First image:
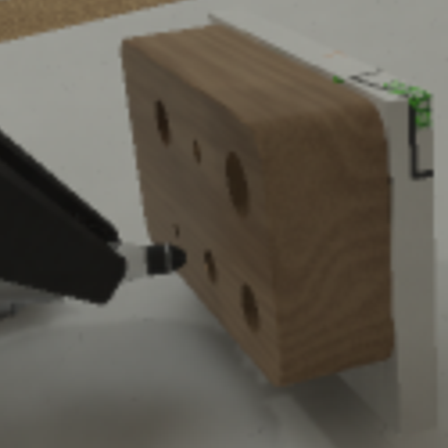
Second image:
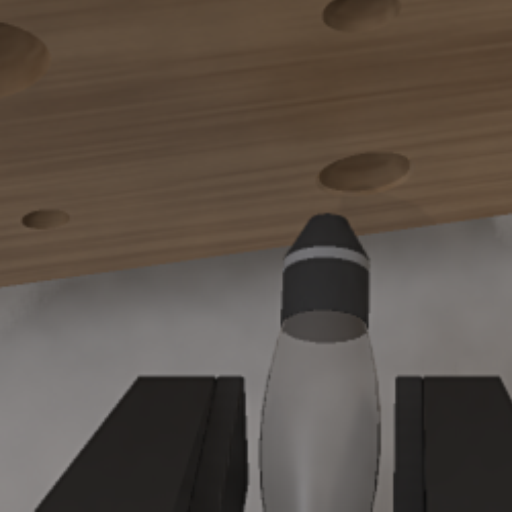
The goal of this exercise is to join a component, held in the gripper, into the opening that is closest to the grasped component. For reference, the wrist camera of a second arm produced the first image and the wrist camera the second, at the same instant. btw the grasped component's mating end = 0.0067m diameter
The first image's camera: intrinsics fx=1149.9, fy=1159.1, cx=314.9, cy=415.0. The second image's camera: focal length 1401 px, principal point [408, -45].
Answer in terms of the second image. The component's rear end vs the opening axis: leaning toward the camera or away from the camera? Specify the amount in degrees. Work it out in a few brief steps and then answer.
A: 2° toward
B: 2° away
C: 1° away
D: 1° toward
If it were straight, the component would be seen about 67° from end-on
It's seen about 65° from end-on
Its rear end leans 67 - 65 = 2° toward the camera, so its tip points away from the camera
So: A
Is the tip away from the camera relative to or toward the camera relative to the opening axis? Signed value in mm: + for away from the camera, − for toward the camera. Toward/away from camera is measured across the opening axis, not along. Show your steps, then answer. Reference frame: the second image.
The second image: tip at [328, 222], opening at [365, 174]
The first image: tip at [185, 256], opening at [210, 267]
Let g be the gap along the axis, d the offset away from the second image's camera, and s the offset to the right in the second image
s ≈ -3.5 mm
In the second image it looks 3.2 mm out along the axis: 0.91 g + 0.41 d + 0.01 s = 3.2
In the first image it looks -3.4 mm across the axis (down is positive): 0.94 d + 0.35 s = -3.4
Solving: g = 4.6 mm, d = -2.3 mm
So: -2.3
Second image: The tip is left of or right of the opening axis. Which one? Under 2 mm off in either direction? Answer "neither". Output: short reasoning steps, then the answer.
Tip at [328, 222], opening at [365, 174]
Gap along the axis ≈ 4.5 mm
Pushed straight in, it lands at [321, 169]
Its miss has a component of 42.9 px left
Scale that way ≈ 12.37 px/mm
Offset = 42.9 / 12.37 = 3.5 mm
So: Left
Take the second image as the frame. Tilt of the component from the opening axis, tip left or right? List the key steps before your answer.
Tip at [328, 222]
20 mm back along its center line: [318, 484]
If it were straight, that would be at [364, 484]
The difference has a component of 44.5 px left
At about 14.27 px/mm, that's 44.5 / 14.27 = 3.1 mm
Its rear end leans asin(3.1 / 20) = 9° that way, so its tip points right
So: Right
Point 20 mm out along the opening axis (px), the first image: [122, 286]
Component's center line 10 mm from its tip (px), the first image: [140, 261]
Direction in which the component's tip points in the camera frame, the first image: [0.97, -0.13, 0.20]
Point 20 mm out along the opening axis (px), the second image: [403, 420]
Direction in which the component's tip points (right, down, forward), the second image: [0.00, -0.81, 0.59]
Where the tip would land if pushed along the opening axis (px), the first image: [204, 252]
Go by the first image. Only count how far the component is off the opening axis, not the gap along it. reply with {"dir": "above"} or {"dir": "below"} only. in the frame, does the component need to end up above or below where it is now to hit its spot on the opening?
{"dir": "below"}
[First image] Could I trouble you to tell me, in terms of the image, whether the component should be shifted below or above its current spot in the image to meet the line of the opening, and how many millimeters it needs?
Below, 3.4 mm
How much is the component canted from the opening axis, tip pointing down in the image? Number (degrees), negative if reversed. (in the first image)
6
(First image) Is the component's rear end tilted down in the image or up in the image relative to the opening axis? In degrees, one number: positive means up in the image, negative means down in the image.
6
